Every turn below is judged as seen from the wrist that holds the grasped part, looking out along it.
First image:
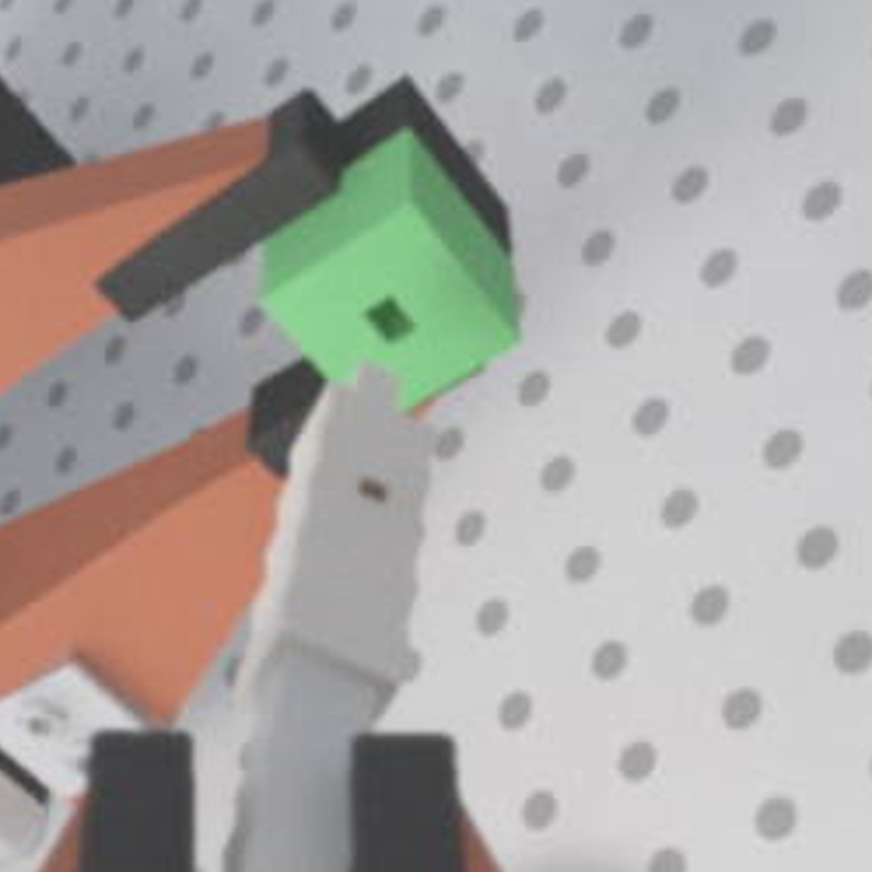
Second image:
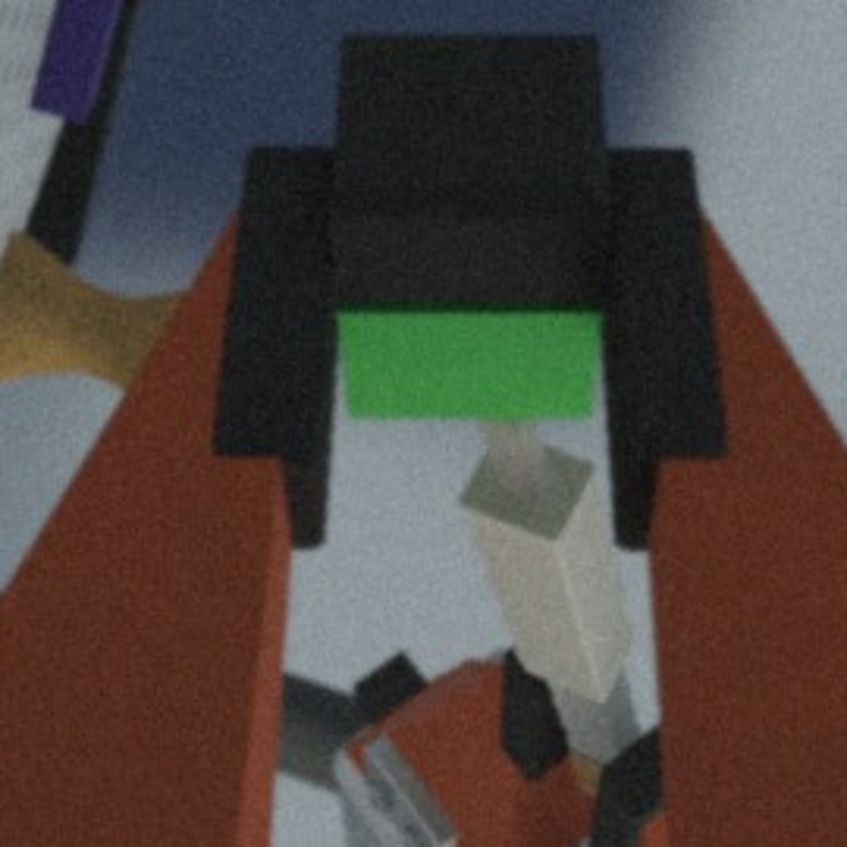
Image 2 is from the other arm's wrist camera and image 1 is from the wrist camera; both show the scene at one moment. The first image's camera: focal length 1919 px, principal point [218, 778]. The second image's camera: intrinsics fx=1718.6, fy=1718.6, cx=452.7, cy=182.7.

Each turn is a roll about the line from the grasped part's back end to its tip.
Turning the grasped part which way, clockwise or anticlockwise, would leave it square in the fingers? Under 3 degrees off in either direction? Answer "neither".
Anticlockwise
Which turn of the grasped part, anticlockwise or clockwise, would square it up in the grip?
Anticlockwise
